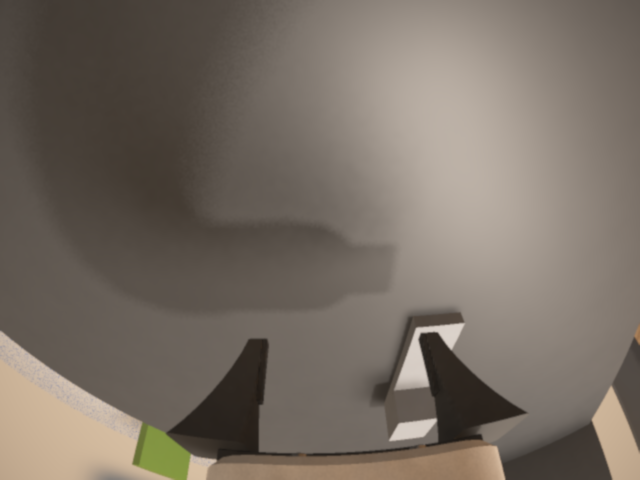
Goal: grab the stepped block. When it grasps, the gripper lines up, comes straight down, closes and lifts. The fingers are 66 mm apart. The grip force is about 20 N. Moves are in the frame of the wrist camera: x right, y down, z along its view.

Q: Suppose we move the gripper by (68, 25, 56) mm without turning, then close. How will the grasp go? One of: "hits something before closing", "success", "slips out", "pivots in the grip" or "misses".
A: misses

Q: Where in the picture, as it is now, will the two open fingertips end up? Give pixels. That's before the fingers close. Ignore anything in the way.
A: (393, 349) and (485, 339)
